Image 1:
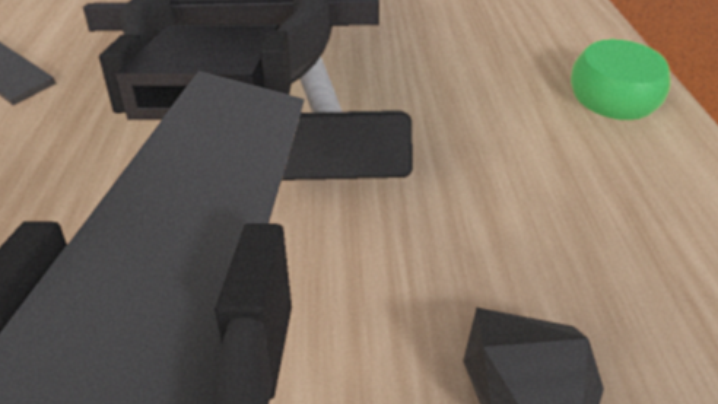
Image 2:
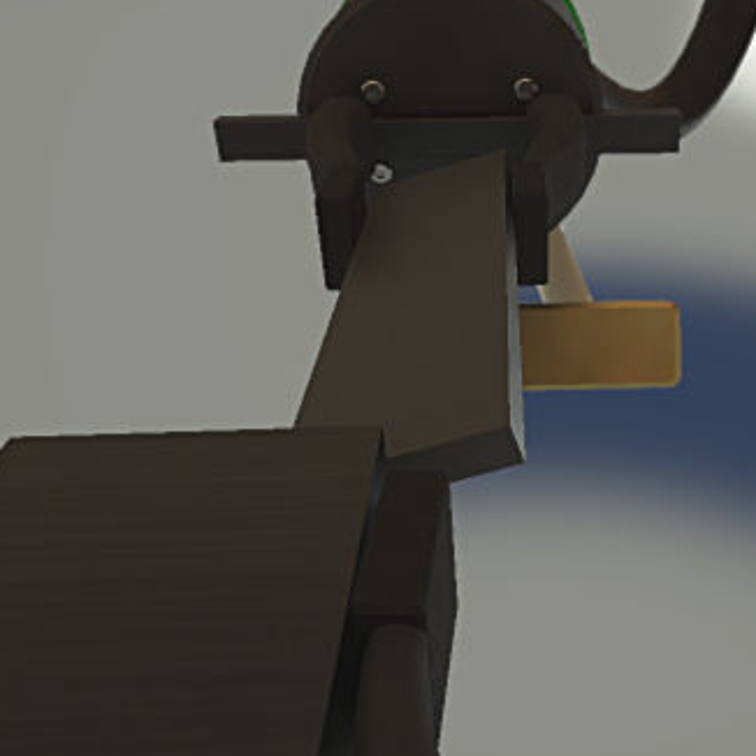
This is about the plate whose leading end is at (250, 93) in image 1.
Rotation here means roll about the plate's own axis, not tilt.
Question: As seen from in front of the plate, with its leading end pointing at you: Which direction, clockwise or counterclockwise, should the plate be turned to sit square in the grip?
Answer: clockwise
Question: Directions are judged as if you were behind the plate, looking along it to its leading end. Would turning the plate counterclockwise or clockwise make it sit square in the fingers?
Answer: counterclockwise
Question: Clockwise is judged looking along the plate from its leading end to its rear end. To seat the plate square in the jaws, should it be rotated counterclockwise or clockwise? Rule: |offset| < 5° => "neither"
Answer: clockwise
